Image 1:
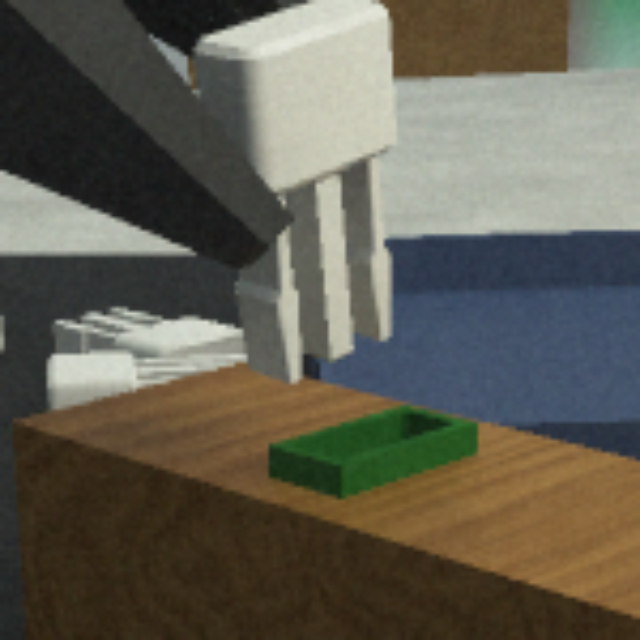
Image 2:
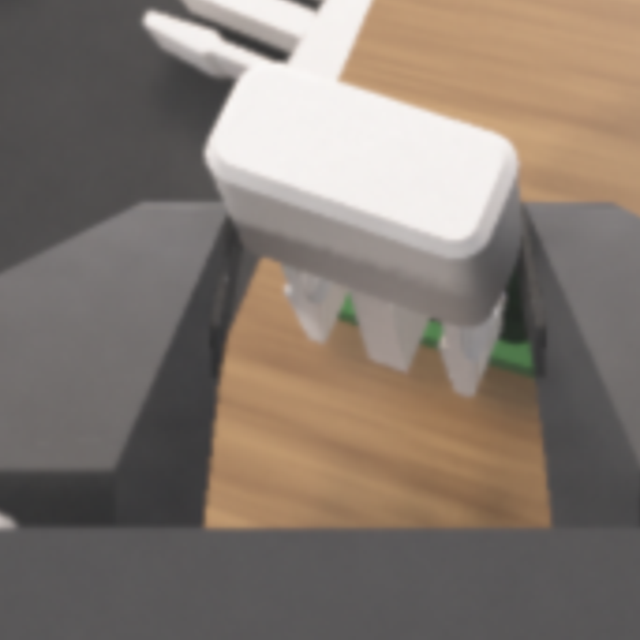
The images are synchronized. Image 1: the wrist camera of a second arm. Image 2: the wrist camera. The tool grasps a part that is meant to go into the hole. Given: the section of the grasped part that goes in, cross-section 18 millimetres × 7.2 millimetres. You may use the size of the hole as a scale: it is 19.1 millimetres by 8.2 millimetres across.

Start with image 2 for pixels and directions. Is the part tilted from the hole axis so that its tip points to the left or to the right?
left

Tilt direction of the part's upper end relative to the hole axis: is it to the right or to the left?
right

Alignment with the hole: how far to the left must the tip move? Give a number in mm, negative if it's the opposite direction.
-2.6

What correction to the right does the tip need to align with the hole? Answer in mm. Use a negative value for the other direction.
2.6

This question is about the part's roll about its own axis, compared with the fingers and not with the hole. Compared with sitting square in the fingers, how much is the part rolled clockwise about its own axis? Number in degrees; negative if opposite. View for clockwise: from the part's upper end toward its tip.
23

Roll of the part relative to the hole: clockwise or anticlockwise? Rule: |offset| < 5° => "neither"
neither

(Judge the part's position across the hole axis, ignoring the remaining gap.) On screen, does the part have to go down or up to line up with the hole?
Up

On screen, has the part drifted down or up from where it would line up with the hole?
Down
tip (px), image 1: (320, 352)
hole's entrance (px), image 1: (374, 433)
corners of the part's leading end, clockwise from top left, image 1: (247, 368), (348, 322), (392, 336), (291, 384)
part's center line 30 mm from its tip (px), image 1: (298, 96)
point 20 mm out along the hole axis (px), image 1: (373, 259)
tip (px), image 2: (403, 332)
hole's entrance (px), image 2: (450, 283)
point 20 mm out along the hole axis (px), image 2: (397, 202)
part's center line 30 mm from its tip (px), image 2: (370, 197)
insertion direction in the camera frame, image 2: [0.27, 0.41, 0.87]
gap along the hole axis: 8.2 mm
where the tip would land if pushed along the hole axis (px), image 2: (425, 360)
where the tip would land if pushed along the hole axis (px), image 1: (321, 421)
